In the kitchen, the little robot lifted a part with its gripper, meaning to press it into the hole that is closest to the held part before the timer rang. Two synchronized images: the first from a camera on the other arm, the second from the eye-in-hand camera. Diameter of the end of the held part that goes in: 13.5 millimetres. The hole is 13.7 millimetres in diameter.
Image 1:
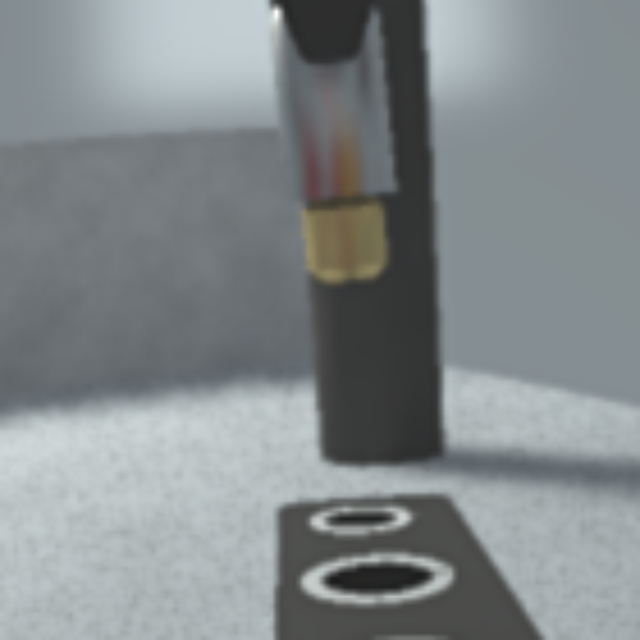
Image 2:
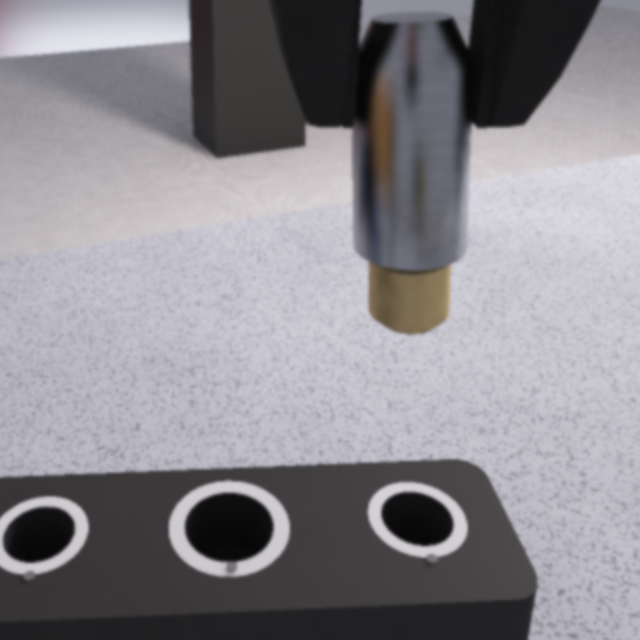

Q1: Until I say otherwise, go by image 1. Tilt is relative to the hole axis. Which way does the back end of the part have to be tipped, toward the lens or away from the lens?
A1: Away from the lens
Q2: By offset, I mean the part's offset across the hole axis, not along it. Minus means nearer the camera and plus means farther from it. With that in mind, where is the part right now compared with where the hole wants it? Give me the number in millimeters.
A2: -5 mm
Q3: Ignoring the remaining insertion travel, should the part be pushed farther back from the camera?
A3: Yes.
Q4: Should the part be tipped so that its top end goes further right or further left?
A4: right
